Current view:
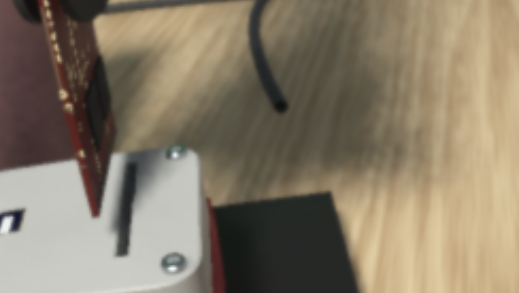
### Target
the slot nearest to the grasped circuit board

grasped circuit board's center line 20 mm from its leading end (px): (86, 92)
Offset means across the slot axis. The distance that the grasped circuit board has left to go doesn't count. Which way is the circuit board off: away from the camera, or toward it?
away
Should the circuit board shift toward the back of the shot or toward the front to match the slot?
Toward the front
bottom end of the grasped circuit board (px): (105, 171)
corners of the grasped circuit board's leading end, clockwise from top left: (110, 133), (117, 132), (99, 217), (92, 218)
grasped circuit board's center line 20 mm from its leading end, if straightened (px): (86, 92)
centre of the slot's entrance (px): (127, 204)
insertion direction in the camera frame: [0.08, 0.80, 0.60]
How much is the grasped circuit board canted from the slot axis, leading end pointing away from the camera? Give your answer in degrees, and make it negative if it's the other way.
0
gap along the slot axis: 7.4 mm
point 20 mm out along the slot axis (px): (109, 126)
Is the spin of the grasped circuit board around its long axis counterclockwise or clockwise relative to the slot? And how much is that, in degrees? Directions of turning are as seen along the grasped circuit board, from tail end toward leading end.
clockwise, 1 degree
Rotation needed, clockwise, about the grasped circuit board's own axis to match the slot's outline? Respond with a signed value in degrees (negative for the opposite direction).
-1
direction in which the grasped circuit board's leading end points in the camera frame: [0.08, 0.80, 0.60]
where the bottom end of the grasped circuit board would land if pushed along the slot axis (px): (112, 199)
